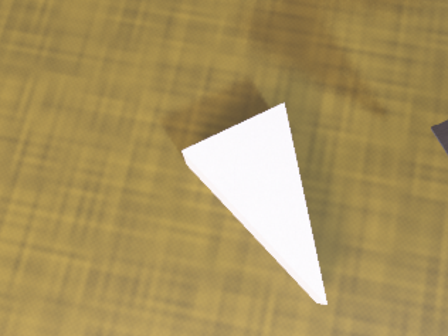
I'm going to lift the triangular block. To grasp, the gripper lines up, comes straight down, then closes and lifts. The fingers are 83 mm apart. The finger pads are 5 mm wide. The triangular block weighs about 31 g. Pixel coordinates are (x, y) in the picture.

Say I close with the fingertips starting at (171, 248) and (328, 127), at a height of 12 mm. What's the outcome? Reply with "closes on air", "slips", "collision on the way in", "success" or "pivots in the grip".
success
